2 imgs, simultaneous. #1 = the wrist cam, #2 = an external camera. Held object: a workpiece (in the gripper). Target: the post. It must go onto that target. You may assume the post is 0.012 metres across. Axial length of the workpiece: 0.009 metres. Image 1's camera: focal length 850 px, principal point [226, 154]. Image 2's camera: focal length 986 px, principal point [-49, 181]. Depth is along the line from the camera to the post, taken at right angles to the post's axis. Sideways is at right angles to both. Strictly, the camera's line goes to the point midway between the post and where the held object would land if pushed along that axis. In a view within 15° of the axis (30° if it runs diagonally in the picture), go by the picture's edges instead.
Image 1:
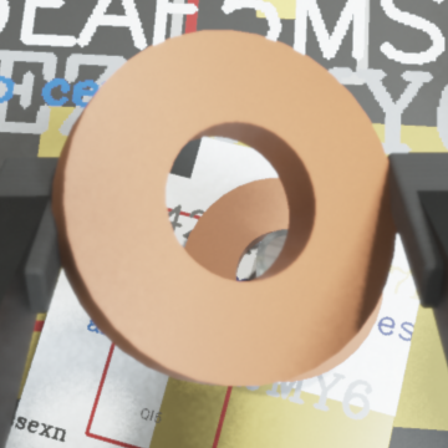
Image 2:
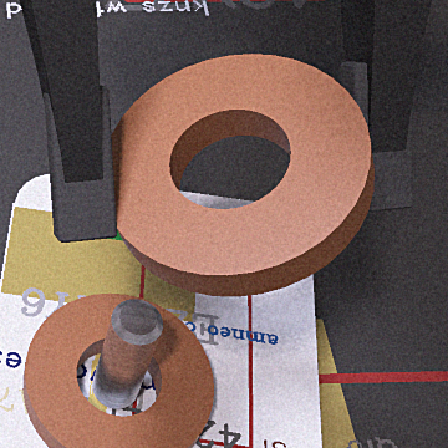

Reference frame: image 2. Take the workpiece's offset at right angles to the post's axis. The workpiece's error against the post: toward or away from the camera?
Away

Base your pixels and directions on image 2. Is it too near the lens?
No

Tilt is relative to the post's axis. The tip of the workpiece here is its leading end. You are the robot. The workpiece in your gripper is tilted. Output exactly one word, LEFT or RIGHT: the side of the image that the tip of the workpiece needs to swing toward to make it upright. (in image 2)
LEFT

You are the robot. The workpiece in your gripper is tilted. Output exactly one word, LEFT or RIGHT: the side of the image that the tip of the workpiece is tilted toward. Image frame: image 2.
RIGHT

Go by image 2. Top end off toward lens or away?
toward

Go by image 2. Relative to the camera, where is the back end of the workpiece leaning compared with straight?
Toward the camera
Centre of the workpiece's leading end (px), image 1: [220, 210]
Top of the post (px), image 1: [285, 256]
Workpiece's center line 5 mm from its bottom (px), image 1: [233, 204]
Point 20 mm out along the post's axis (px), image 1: [289, 240]
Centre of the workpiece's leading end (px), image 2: [237, 182]
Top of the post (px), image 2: [138, 318]
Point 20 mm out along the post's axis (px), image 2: [153, 273]
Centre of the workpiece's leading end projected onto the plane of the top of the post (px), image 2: [184, 311]
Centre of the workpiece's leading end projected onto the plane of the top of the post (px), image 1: [231, 261]
